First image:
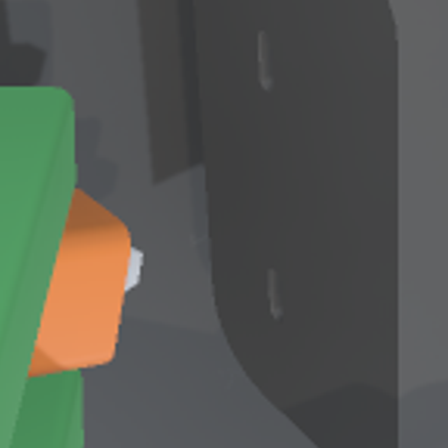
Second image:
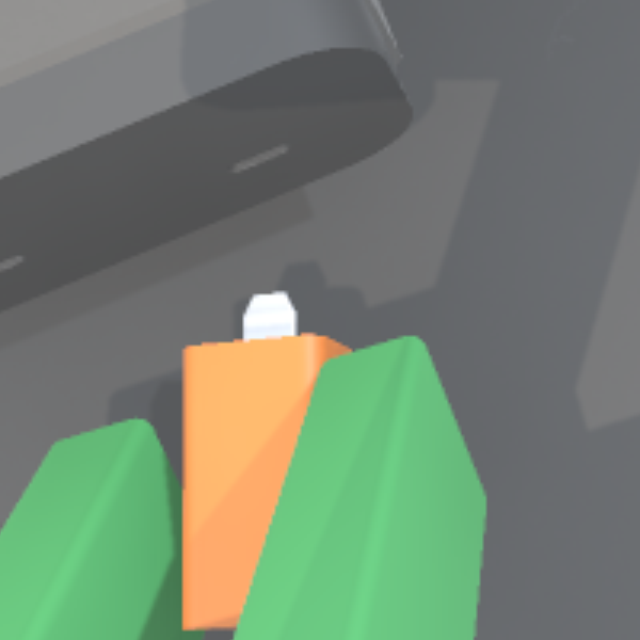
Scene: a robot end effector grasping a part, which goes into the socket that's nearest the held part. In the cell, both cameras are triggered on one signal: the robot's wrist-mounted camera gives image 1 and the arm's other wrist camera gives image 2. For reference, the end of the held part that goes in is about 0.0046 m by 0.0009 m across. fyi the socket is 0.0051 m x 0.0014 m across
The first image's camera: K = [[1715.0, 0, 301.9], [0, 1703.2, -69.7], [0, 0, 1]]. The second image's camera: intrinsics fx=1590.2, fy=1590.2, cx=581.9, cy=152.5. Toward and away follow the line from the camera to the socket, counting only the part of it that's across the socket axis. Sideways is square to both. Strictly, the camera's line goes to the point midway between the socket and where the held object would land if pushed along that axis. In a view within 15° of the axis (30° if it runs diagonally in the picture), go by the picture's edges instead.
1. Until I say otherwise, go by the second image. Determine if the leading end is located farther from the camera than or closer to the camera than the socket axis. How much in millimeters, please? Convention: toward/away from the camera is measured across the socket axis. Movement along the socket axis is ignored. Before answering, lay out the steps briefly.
The second image: leading end at (269, 294), socket at (258, 159)
The first image: leading end at (138, 267), socket at (275, 295)
Let g be the gap along the axis, d the offset away from the second image's camera, and s the offset to the right in the second image
s ≈ -2.9 mm
In the second image it looks 10.9 mm out along the axis: 0.93 g + 0.37 d = 10.9
In the first image it looks -7.0 mm across the axis (down is positive): -0.83 d + 0.56 s = -7.0
Solving: g = 9.1 mm, d = 6.5 mm
Answer: 6.5 mm farther

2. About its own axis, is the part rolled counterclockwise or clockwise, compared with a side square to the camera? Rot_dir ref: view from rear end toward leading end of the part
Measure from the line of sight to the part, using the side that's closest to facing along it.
counterclockwise

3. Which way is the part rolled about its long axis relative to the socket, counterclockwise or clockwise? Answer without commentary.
counterclockwise

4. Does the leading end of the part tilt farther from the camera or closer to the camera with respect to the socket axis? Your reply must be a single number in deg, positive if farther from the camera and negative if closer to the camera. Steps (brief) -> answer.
If it were straight, the part would be seen about 73° from end-on
It's seen about 78° from end-on
Its rear end leans 78 - 73 = 5° farther from the camera, so its leading end points closer to the camera
Answer: -5

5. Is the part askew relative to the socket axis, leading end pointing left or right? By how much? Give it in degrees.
19° right

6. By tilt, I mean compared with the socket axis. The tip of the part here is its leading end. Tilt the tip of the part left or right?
Left

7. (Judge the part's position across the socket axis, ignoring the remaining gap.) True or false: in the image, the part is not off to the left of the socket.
False

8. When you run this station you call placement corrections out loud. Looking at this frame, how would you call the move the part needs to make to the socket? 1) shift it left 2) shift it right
2
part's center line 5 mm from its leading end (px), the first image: (85, 275)
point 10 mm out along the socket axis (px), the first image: (172, 348)
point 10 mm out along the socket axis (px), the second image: (298, 269)
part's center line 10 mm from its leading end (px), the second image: (270, 415)
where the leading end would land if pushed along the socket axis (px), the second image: (234, 197)
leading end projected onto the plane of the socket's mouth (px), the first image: (232, 222)

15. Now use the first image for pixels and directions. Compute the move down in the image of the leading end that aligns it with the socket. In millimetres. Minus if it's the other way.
7.0

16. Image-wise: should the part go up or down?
Down

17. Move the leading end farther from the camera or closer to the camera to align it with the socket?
closer

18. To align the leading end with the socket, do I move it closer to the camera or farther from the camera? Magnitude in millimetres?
1.4 mm closer
